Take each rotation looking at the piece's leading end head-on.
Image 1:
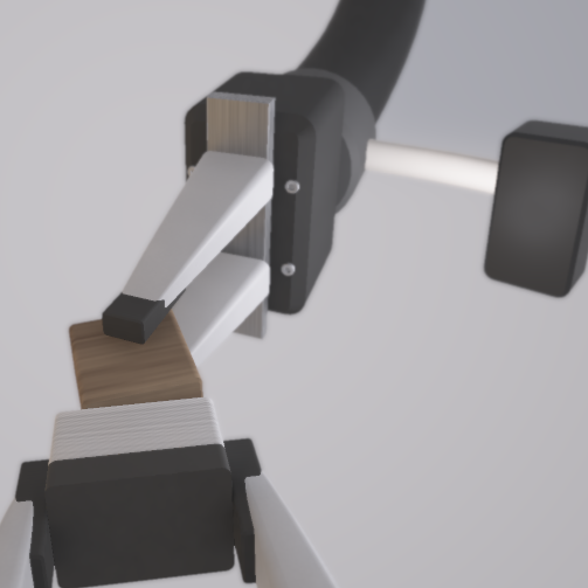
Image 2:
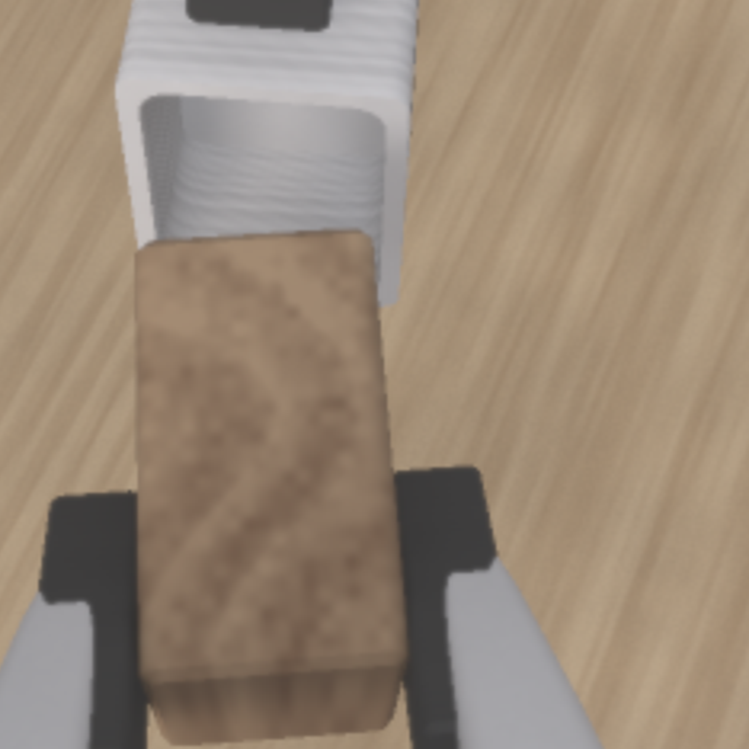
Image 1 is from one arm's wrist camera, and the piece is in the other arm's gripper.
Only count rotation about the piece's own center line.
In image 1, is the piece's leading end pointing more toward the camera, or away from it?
toward
